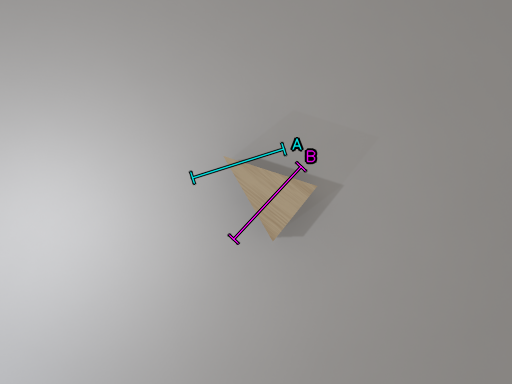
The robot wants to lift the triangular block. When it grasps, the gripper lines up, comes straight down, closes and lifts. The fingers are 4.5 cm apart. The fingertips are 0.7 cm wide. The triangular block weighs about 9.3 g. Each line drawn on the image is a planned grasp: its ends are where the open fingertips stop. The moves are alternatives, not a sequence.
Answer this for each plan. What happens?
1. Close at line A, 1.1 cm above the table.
It's held firmly, and lifts cleanly.
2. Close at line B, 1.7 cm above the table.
It's held firmly, and lifts cleanly.
